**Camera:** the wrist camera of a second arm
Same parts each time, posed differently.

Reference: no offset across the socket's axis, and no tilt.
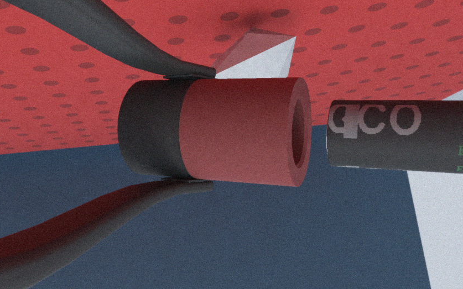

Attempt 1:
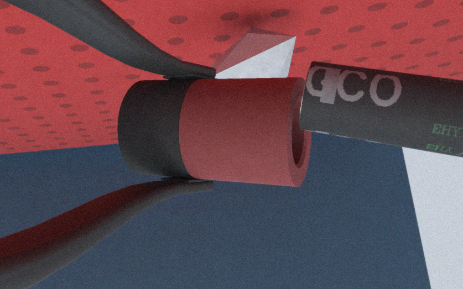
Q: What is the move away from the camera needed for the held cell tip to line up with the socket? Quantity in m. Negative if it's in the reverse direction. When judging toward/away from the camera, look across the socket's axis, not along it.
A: +0.0082

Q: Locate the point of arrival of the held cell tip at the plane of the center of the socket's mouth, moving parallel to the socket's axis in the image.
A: (294, 95)

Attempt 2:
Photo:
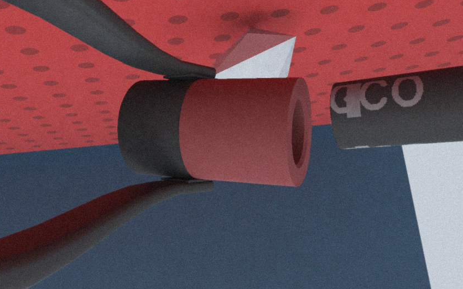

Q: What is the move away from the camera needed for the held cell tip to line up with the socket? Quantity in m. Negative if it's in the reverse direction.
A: +0.0007

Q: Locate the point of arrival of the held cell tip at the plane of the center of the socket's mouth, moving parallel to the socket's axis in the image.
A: (300, 115)

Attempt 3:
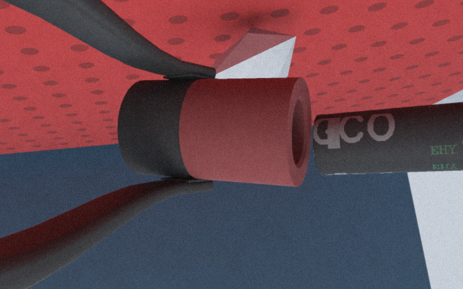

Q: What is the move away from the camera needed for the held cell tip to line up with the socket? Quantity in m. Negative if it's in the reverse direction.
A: -0.0114

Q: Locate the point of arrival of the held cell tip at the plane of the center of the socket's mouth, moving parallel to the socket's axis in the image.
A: (308, 144)

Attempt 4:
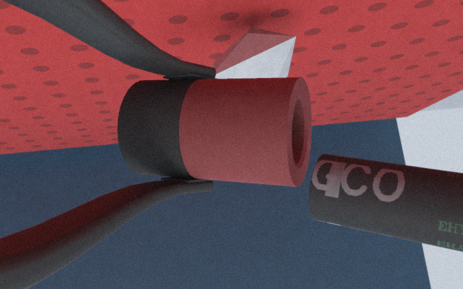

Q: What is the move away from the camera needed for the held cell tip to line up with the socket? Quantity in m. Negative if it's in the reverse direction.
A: +0.0026

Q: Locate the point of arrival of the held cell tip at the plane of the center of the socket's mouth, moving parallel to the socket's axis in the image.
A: (295, 184)

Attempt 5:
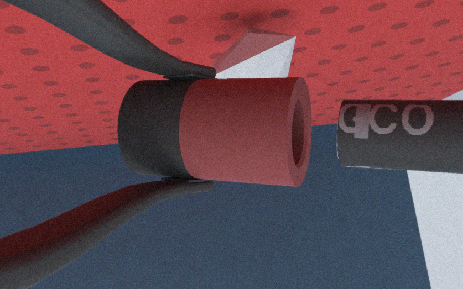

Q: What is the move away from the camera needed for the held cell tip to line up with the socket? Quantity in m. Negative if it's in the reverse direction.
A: 0.0000

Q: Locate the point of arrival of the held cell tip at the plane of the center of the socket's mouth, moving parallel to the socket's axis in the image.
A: (300, 131)

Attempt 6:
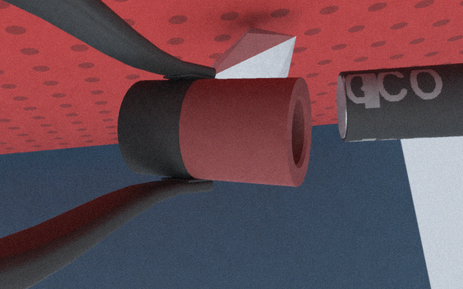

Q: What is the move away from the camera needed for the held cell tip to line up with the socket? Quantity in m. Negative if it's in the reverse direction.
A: +0.0070

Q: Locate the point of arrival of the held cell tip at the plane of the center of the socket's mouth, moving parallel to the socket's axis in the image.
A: (295, 106)

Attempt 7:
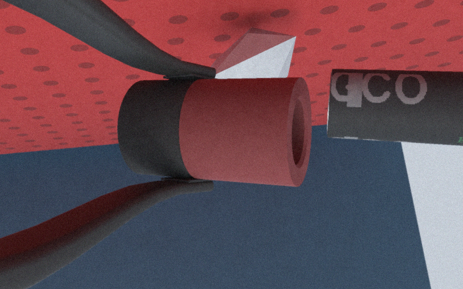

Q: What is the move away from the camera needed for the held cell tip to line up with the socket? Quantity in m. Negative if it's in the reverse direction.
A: +0.0053

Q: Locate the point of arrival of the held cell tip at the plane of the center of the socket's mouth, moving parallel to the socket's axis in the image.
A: (296, 103)
